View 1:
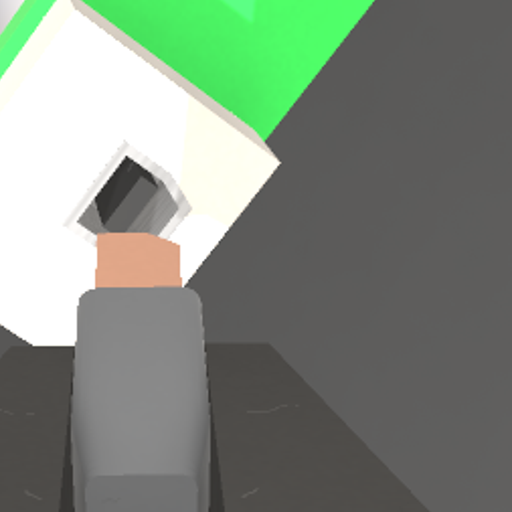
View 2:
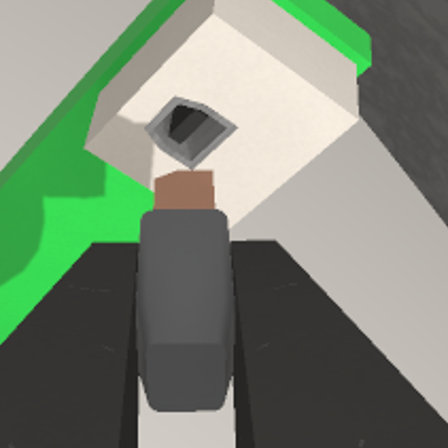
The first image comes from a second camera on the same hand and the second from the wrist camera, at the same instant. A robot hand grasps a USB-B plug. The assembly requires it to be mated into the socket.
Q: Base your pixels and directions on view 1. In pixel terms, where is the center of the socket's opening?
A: [131, 210]

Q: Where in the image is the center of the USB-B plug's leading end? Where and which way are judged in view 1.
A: [138, 270]

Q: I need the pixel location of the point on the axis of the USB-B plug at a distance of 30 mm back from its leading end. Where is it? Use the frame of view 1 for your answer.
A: [141, 479]

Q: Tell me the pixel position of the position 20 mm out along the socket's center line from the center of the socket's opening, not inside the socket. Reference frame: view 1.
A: [157, 276]

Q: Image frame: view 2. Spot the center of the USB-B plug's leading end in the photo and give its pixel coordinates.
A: [183, 196]

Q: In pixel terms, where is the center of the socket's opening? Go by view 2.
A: [187, 130]

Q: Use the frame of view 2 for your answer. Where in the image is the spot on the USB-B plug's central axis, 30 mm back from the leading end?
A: [185, 345]

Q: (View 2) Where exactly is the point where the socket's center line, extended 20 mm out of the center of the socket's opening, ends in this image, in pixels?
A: [171, 229]

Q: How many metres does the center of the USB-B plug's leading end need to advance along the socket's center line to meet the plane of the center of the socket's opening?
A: 0.0150 m

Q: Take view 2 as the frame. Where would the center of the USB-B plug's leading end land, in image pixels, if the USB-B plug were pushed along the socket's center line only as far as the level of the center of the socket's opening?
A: [195, 124]

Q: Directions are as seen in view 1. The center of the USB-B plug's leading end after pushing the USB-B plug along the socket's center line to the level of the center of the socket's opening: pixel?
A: [121, 221]

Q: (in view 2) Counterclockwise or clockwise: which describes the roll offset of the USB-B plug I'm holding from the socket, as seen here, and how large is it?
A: Counterclockwise, 39°.

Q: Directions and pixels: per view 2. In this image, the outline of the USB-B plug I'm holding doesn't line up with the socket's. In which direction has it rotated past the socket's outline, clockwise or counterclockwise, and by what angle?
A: Counterclockwise, 39°.

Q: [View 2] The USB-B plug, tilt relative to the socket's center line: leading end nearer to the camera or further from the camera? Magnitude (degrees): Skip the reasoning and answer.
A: Further, 12°

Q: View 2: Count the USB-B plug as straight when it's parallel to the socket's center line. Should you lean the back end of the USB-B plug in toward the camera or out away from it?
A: away

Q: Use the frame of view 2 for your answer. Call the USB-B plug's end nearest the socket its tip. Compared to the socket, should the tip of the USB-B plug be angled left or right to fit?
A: Right.

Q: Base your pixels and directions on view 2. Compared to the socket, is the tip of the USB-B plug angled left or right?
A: Left.

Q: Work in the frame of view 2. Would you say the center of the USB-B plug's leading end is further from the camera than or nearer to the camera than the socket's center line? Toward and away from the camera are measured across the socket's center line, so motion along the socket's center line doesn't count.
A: Nearer
